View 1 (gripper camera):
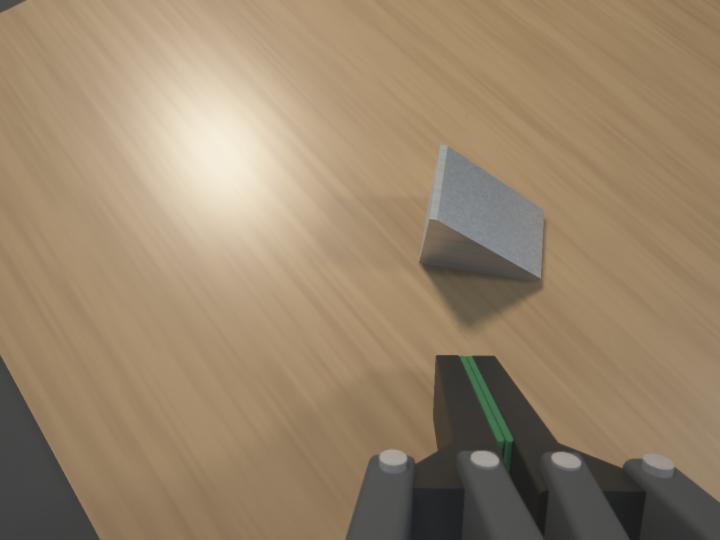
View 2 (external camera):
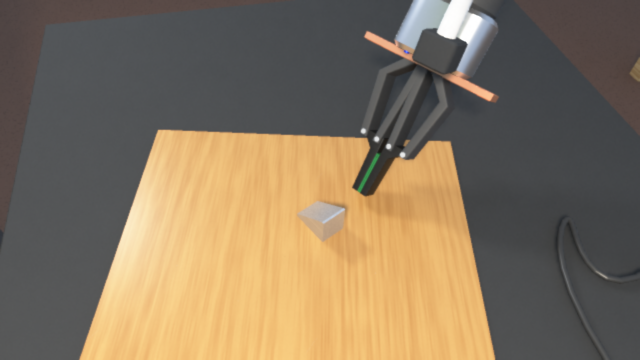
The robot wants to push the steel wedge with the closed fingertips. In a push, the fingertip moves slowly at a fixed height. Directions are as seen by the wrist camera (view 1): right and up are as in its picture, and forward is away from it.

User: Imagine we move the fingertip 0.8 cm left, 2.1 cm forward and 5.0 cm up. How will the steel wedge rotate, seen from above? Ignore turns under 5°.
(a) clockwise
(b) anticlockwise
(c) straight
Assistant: a

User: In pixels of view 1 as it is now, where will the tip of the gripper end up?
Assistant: [423, 211]

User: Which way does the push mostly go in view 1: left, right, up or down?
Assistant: up

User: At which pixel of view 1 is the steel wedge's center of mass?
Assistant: [471, 220]
